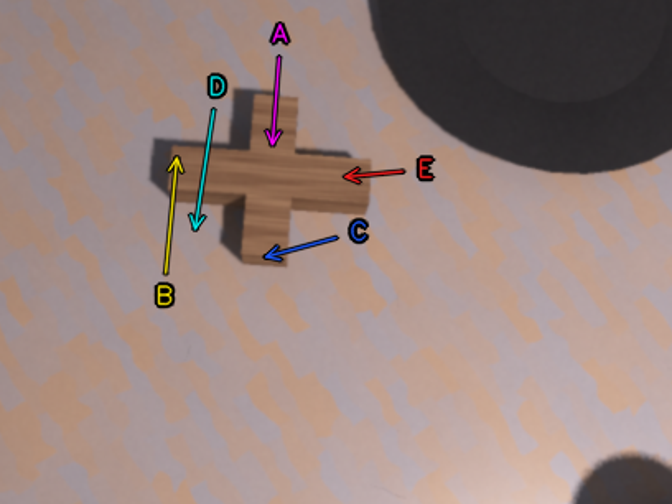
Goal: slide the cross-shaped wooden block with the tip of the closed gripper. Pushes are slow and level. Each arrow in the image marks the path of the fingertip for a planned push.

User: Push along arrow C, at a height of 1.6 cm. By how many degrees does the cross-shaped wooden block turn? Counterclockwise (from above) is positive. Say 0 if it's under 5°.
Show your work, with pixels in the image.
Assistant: The push goes from (336, 237) to (266, 256).
In the image, it goes mostly left.
The center of mass is at (270, 181).
The push's line passes below the center of mass.
Pushing left, below the center of mass, turns it clockwise.
Answer: -21
